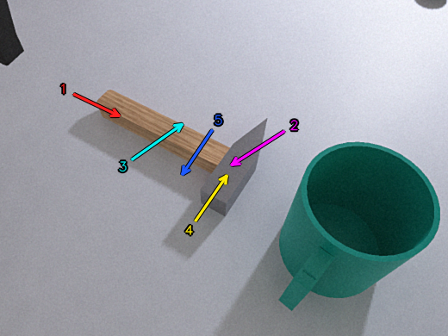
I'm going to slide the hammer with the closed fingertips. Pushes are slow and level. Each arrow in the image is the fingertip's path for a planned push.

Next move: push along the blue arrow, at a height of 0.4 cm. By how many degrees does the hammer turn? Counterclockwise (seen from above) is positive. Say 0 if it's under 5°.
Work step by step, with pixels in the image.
The push goes from [211, 130] to [182, 173].
In the image, it goes mostly down.
The center of mass is at [228, 166]. Projected to the push's height, it's at [228, 171].
The push's line passes left of the center of mass.
Pushing down, left of the center of mass, turns it counterclockwise.
Answer: 51
